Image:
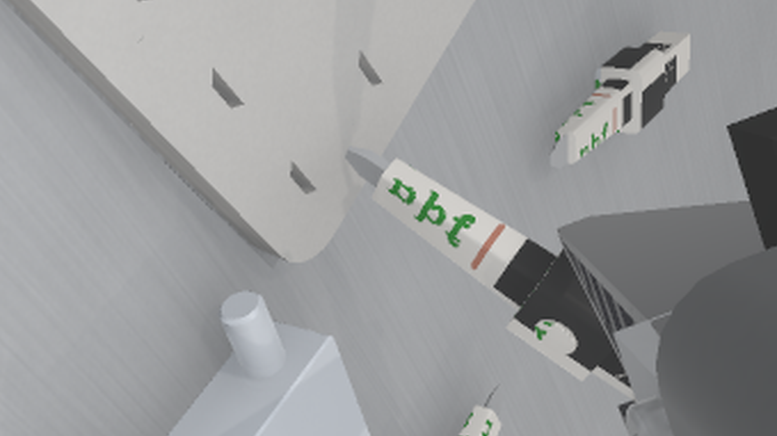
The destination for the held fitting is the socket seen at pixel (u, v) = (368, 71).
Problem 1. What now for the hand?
Tilt the held fitting's rear end 17° up in the image and 26° closer to the camera, pivoting on its tip. Twist it 19° counterclockwise, as seen from its rear end. Shift the held fitting 12.0 mm up in the image and 0.6 mm farther from the camera. Then push it straight in.
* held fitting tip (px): [346, 152]
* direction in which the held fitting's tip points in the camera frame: [-0.81, -0.57, 0.15]
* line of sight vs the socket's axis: 54°

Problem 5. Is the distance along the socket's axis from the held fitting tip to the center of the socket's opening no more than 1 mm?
yes
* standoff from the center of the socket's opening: 0.9 mm
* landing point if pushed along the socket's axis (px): [342, 151]
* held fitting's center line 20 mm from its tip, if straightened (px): [460, 189]
